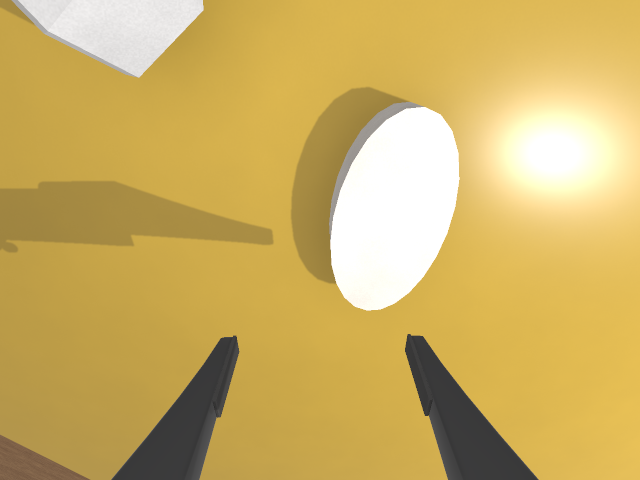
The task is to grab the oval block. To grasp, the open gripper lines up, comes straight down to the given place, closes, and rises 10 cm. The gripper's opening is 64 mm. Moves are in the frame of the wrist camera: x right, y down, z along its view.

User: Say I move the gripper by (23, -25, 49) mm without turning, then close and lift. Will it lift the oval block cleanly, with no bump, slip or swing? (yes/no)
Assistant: yes

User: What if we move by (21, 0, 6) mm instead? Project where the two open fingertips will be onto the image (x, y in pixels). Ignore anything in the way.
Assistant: (295, 338) and (455, 337)

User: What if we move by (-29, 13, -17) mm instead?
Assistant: (135, 401) and (331, 399)

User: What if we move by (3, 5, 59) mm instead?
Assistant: (270, 318) and (383, 317)

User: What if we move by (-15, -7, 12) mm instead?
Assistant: (210, 317) and (362, 316)
